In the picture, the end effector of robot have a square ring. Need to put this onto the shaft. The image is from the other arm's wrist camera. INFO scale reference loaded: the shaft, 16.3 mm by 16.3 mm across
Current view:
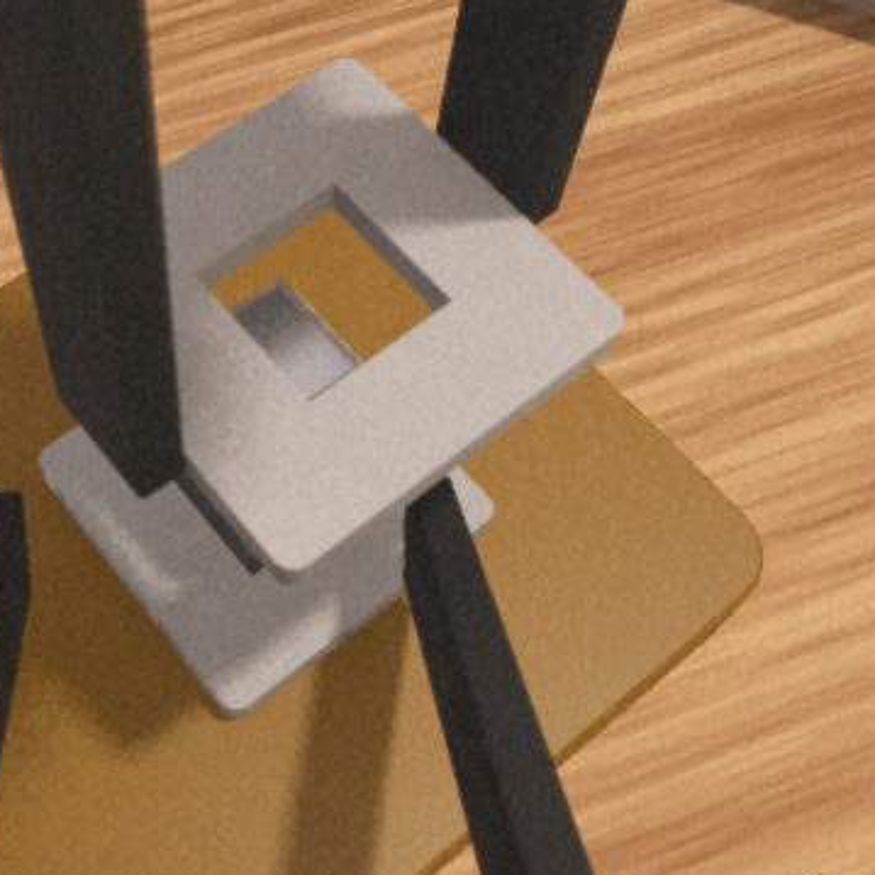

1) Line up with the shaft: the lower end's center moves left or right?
left
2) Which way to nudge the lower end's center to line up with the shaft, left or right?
left
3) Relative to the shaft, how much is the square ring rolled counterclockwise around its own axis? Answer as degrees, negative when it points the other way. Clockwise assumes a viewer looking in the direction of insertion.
0
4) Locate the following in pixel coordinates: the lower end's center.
(320,310)
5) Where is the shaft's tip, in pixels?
(267,357)
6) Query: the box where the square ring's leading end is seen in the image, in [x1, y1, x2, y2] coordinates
[26, 78, 623, 595]
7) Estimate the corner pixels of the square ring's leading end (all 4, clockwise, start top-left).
(26,279), (347,78), (623,343), (287,595)
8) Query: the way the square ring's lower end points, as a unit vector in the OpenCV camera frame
[0.00, 0.50, 0.87]
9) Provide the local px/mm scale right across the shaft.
9.4
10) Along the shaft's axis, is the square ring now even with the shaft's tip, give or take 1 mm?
no
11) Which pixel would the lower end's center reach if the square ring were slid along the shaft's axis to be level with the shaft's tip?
(315,364)
